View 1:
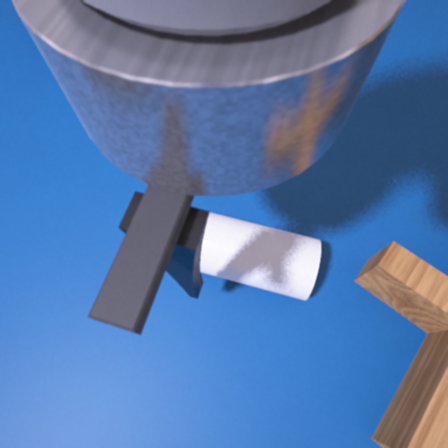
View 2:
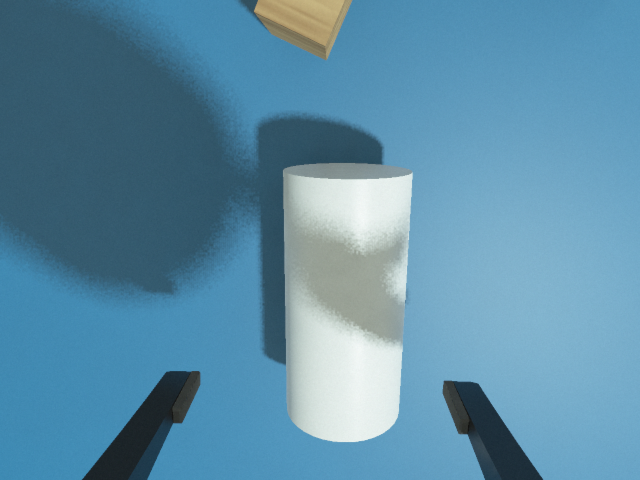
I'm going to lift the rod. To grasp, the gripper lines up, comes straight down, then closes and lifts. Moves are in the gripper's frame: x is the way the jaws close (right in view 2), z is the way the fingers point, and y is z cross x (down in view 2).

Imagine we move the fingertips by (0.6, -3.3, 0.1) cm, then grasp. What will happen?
It slips out of the fingers as they lift.
